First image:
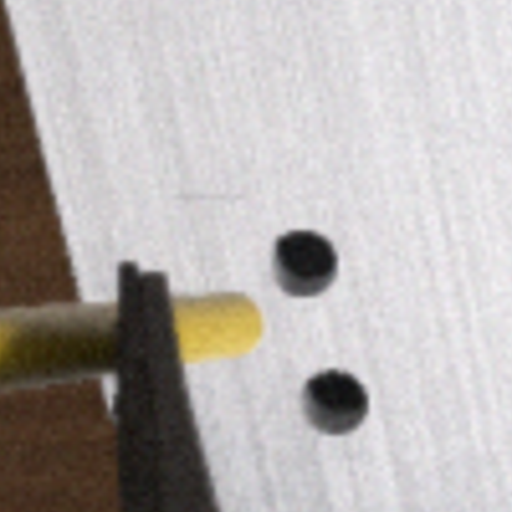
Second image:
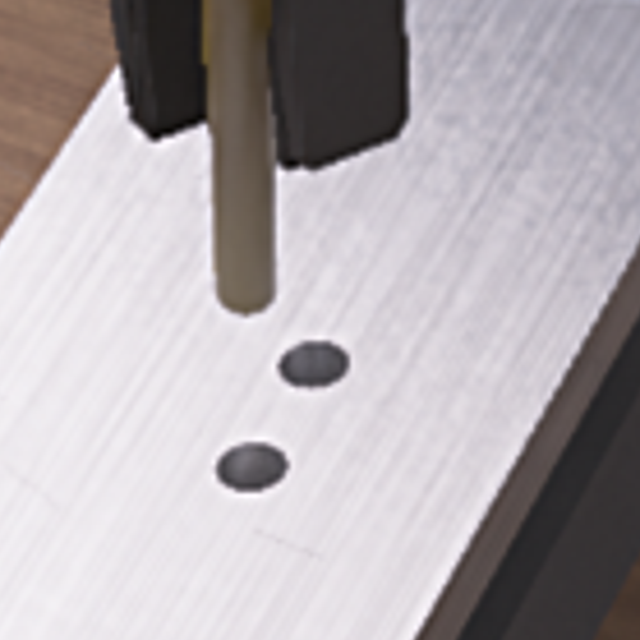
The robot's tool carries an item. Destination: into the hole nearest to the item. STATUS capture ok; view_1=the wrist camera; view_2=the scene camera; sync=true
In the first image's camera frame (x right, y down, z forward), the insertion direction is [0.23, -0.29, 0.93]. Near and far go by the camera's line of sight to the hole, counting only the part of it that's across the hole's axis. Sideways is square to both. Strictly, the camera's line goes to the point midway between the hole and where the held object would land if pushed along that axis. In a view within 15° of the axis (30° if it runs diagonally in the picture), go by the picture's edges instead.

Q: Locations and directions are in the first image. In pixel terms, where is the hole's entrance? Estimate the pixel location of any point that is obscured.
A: (302, 263)

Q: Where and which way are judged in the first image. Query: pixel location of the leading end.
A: (236, 323)

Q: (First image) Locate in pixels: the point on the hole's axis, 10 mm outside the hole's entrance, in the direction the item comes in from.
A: (291, 289)

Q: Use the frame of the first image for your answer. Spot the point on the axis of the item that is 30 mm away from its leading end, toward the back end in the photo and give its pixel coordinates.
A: (73, 342)

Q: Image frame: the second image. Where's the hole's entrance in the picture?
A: (251, 467)

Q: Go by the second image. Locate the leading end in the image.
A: (245, 292)

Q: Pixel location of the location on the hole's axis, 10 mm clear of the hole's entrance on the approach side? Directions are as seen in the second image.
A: (238, 387)

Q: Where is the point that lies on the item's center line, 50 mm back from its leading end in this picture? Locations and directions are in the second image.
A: (238, 11)

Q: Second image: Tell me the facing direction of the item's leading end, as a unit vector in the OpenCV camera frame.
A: [0.12, 0.62, 0.78]

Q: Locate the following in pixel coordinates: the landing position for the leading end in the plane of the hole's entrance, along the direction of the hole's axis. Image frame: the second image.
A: (278, 482)

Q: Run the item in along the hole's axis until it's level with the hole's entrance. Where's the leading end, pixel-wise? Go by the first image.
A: (268, 259)

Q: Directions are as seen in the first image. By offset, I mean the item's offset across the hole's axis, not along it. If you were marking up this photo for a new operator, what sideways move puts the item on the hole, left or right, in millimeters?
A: Right, 3.2 mm

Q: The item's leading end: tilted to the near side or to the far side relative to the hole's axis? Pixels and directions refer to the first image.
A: Far side

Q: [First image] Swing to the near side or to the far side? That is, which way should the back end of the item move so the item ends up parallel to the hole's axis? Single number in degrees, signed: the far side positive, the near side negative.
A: 5

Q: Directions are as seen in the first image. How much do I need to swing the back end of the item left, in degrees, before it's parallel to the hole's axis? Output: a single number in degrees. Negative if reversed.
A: -20

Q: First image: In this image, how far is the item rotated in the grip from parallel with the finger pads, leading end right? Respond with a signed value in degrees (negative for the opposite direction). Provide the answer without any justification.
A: 30
